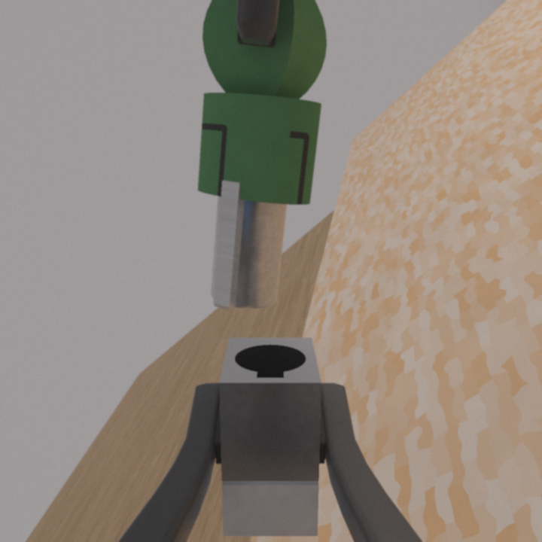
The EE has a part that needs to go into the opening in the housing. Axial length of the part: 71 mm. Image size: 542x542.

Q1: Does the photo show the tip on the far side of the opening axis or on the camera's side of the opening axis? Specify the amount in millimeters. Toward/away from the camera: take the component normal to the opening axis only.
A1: 3 mm to the camera's side
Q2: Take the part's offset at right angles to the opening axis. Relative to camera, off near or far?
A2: Near
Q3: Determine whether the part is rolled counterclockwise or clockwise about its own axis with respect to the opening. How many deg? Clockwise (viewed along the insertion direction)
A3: 26.0° clockwise
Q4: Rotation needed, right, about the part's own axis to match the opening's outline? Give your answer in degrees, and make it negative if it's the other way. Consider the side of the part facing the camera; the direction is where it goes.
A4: 26.0
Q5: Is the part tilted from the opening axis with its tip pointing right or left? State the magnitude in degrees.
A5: 5.6° left
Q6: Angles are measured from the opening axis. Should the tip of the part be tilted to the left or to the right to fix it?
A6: The tip should be tilted to the right.
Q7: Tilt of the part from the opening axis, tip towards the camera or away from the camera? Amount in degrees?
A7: 0.6° away
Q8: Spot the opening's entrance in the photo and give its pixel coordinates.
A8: (270, 357)
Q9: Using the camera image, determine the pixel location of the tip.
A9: (243, 298)
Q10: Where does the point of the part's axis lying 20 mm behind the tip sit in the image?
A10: (252, 199)
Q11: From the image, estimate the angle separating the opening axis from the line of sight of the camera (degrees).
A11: 66.9
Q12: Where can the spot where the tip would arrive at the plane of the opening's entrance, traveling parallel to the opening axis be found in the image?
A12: (244, 364)
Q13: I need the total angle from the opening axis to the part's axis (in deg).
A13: 5.6
